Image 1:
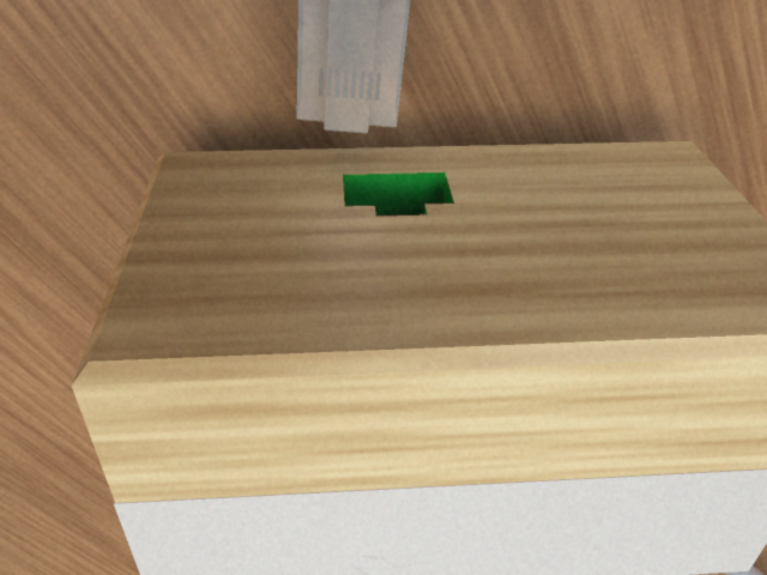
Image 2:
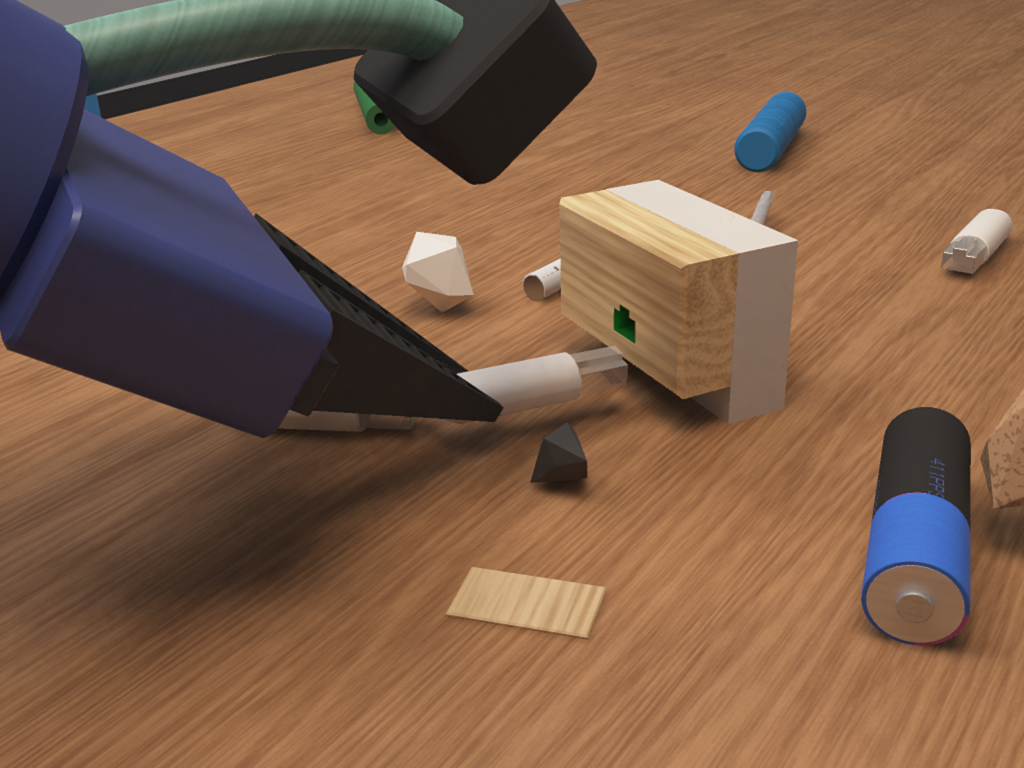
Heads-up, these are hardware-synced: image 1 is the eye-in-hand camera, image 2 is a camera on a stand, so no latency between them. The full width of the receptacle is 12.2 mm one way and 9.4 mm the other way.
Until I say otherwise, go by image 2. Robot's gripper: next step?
Tilt the held plug's back end 2 deg down in the image and 4 deg closer to the camera, pivoting on its leading end. Twist it 4 deg counterclockwise, as seen from its back end. Move the held plug 11.0 mm up in the image. Then guide it straight in.
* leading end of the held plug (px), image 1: [347, 112]
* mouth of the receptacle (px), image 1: [396, 188]
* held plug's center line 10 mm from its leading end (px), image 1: [352, 28]
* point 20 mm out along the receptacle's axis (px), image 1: [402, 6]
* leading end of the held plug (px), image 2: [618, 365]
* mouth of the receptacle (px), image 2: [624, 325]
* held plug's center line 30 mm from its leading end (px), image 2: [523, 385]
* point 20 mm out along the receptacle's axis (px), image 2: [564, 339]
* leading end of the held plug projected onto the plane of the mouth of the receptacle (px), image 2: [633, 362]
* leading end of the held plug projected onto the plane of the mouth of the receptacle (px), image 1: [348, 150]
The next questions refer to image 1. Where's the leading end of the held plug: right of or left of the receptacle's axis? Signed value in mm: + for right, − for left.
-5.8
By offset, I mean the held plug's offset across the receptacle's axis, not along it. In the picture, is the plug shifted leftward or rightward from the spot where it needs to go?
It's shifted leftward.
